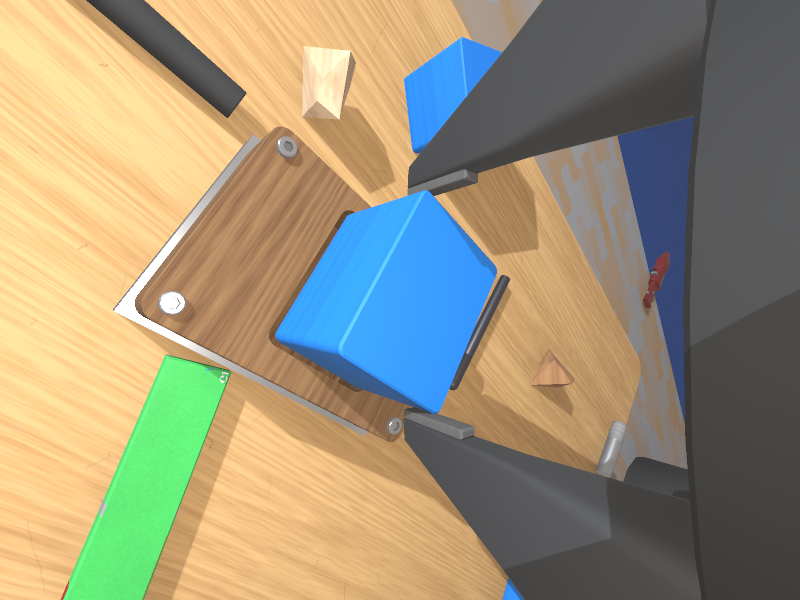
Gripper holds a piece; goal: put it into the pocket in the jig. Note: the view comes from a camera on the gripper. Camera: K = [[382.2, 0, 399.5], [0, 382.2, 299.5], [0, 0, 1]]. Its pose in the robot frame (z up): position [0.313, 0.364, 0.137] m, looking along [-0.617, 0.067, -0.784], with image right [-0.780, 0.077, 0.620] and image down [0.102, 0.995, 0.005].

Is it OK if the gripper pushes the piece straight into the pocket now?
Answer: Yes. It's lined up and straight, so push it straight in.

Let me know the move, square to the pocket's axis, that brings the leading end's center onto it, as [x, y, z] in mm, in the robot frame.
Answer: [0.0, 0.0, 0.0]

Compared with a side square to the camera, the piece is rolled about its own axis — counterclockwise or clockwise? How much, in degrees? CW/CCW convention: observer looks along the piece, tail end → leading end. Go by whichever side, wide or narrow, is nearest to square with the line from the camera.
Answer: Clockwise, 32°

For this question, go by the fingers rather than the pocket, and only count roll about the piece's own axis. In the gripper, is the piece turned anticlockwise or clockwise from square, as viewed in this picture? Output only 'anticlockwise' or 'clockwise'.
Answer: clockwise

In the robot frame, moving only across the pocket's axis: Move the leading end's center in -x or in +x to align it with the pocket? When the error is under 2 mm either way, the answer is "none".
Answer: none

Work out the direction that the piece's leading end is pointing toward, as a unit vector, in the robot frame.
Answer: [0.01, 0.00, -1.00]
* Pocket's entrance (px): [354, 301]
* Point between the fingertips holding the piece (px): [411, 303]
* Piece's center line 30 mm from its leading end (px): [417, 303]
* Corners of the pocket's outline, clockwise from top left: [347, 205], [421, 273], [361, 395], [263, 339]
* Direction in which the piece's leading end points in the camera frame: [-0.63, -0.01, 0.78]

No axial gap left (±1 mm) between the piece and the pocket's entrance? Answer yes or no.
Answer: Yes
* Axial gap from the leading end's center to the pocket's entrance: 0.3 mm
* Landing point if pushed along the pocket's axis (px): [354, 302]
